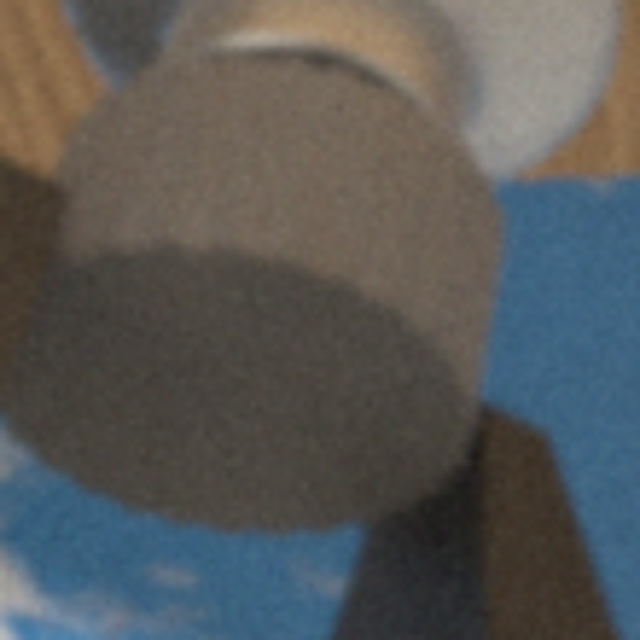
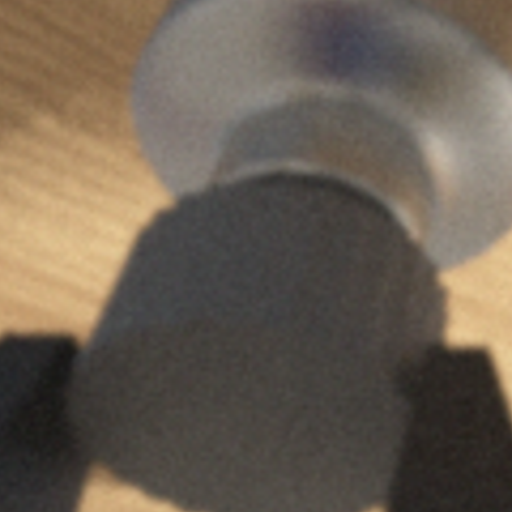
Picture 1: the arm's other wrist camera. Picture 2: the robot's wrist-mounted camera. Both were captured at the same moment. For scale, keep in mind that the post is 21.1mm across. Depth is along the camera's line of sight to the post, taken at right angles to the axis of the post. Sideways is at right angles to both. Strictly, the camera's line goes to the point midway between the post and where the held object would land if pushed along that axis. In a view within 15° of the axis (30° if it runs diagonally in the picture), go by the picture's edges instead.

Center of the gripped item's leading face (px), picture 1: (287, 214)

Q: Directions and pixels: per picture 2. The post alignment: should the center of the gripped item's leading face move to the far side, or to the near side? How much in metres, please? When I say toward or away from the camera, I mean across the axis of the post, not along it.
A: 0.0004 m to the near side
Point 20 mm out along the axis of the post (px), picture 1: (224, 395)
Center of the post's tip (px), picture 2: (308, 249)
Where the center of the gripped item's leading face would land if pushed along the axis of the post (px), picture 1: (305, 154)

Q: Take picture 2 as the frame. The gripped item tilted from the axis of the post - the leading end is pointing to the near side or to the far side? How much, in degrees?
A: 0 deg
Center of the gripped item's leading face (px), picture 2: (292, 295)
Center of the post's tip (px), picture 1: (298, 154)
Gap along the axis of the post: 0.0055 m
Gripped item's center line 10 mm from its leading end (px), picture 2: (265, 384)
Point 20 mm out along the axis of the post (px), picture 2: (254, 426)
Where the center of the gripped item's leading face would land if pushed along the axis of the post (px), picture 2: (306, 252)
